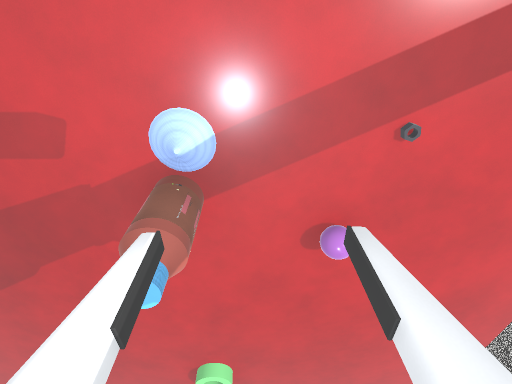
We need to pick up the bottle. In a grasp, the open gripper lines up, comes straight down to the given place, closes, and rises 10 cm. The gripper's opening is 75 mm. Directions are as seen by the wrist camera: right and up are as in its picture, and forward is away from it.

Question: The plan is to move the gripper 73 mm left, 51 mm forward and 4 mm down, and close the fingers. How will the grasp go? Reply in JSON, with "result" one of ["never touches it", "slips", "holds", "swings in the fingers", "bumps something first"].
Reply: {"result": "never touches it"}

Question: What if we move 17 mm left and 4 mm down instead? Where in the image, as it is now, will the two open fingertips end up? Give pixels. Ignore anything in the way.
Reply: [119, 250] and [302, 244]

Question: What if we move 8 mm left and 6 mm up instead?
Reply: [143, 224] and [325, 219]

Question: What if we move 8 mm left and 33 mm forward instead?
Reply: [168, 228] and [308, 224]

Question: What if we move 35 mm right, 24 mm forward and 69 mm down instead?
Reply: [249, 367] and [397, 362]

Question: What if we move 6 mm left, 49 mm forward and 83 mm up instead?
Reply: [181, 85] and [307, 83]

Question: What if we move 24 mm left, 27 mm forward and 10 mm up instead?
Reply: [134, 211] and [280, 207]

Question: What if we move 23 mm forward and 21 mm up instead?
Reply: [179, 189] and [329, 185]
